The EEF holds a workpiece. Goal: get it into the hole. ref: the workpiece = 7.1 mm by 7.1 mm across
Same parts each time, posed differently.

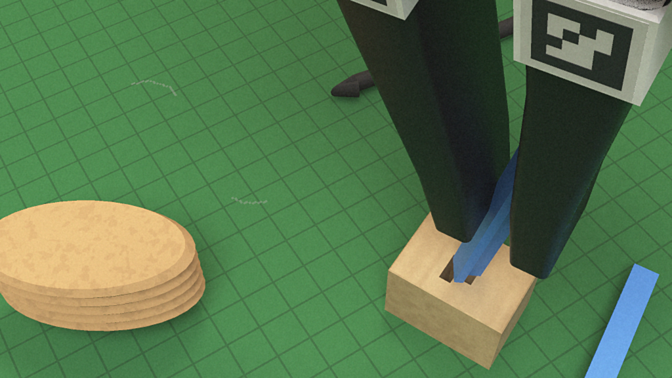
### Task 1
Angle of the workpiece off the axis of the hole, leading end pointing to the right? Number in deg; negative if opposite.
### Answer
-9.1
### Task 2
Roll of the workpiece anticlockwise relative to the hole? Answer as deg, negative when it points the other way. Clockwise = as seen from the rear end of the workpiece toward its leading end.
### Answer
+31.6
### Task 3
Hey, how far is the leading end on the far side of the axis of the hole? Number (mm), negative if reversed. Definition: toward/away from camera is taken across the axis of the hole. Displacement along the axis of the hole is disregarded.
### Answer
+0.7
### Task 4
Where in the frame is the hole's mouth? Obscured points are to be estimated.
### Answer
(460, 273)
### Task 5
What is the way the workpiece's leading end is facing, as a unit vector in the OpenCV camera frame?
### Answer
[-0.13, 0.50, 0.85]

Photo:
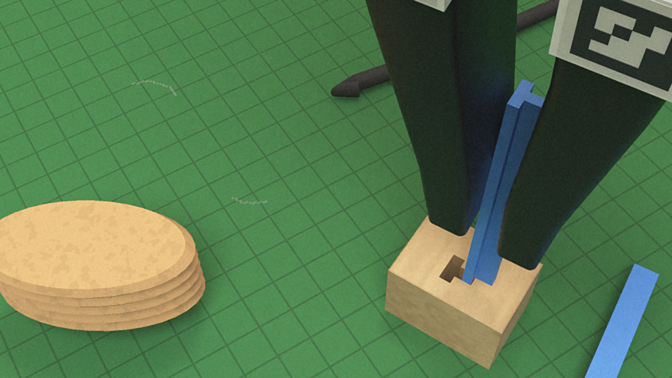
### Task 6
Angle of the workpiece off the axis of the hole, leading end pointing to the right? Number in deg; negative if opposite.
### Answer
-0.4
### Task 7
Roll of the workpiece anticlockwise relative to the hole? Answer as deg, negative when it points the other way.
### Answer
+2.2
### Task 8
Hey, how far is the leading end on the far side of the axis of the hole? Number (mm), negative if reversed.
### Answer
-3.3
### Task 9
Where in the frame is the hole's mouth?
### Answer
(460, 273)
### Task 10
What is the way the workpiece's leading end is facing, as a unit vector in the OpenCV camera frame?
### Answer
[0.00, 0.57, 0.82]
